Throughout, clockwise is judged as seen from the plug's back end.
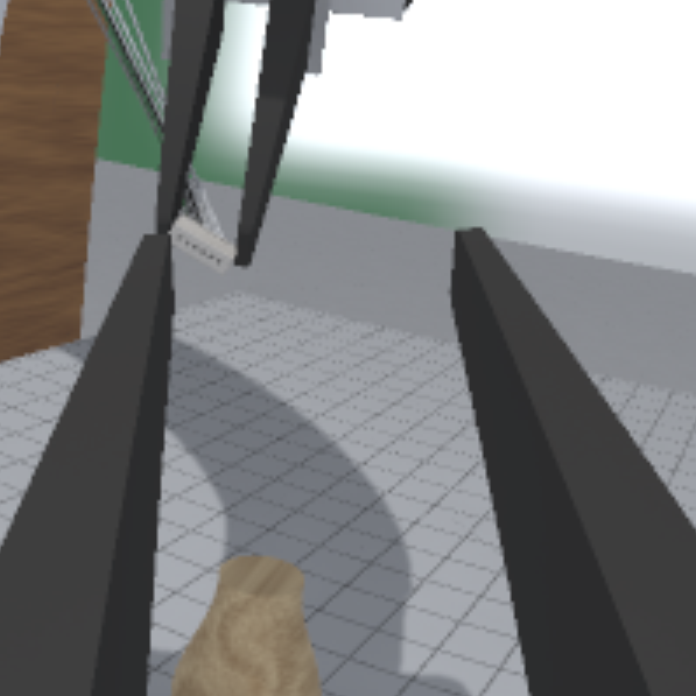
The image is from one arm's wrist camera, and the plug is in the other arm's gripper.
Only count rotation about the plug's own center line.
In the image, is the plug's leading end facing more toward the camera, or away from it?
toward
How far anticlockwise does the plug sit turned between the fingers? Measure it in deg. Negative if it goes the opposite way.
25
